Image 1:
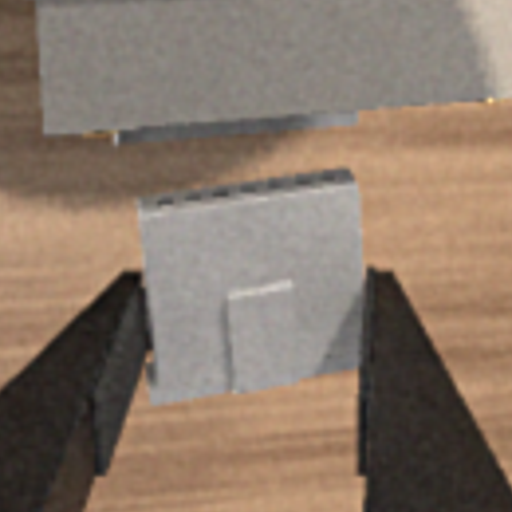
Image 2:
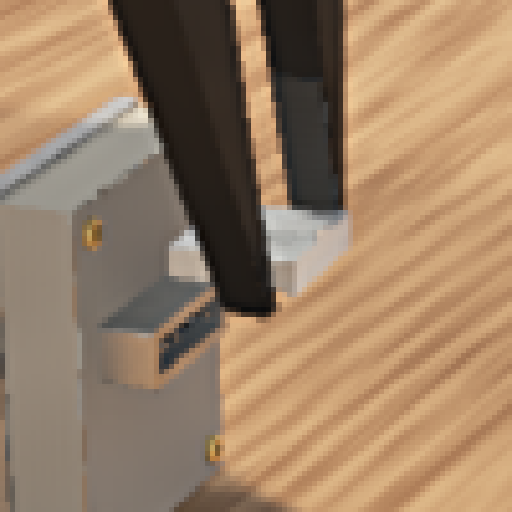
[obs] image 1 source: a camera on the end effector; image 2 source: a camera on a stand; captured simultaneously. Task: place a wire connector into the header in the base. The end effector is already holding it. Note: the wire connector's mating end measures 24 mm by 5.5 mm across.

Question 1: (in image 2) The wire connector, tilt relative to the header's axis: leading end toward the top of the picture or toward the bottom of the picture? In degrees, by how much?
down, 1°
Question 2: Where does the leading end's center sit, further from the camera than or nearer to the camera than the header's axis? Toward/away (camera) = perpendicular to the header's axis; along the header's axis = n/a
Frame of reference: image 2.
nearer
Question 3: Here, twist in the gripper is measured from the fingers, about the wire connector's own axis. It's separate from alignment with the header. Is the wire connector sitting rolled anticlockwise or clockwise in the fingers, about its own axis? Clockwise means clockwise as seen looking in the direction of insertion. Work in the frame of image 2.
clockwise
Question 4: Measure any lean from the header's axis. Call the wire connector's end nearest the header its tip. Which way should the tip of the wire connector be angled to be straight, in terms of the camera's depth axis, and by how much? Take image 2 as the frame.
Away from the camera, 3°
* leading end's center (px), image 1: x=247, y=190
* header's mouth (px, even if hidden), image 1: x=233, y=119
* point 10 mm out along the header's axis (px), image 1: x=235, y=196
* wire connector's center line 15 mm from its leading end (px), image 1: x=257, y=312
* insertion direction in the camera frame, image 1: [0.02, -0.97, -0.24]
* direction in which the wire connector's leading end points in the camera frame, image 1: [-0.03, -0.96, -0.26]
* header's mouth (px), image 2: x=191, y=332
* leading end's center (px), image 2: x=196, y=238
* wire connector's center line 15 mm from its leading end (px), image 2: x=281, y=248
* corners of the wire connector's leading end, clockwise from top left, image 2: x=167, y=246, x=224, y=200, x=224, y=230, x=168, y=277
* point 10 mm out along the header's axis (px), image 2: x=245, y=340
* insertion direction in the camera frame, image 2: [-0.85, -0.13, 0.51]
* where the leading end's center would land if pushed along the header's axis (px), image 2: x=186, y=237
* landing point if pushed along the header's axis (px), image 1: x=247, y=173
